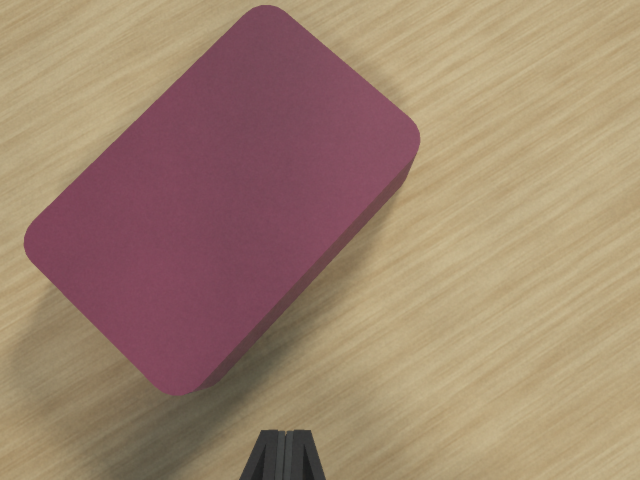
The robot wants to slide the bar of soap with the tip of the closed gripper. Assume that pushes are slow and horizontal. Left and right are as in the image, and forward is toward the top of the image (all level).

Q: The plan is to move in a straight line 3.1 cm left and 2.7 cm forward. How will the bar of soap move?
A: It slides, and turns clockwise by about 20° (seen from above).
